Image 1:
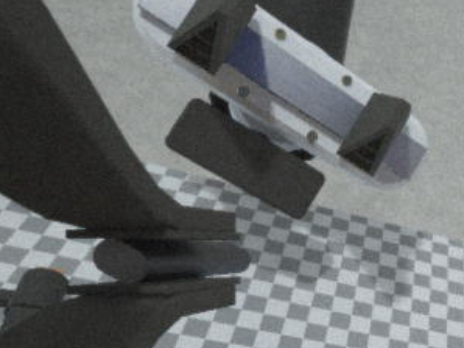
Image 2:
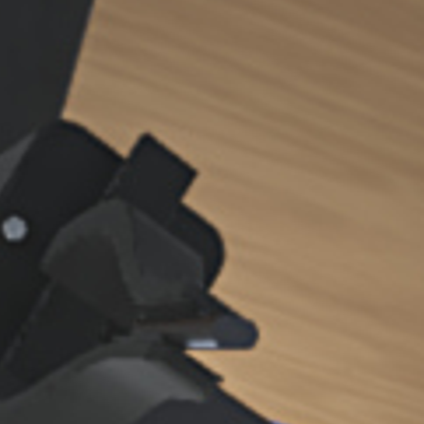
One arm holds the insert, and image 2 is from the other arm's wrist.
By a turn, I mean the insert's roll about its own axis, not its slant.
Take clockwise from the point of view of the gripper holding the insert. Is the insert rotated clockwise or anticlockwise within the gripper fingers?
clockwise
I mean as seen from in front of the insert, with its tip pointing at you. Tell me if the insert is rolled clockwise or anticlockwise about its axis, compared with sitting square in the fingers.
anticlockwise
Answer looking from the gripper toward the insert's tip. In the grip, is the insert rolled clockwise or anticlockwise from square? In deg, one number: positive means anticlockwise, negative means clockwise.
-27
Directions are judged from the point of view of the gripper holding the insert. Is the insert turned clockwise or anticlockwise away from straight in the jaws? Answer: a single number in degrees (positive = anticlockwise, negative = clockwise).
-27
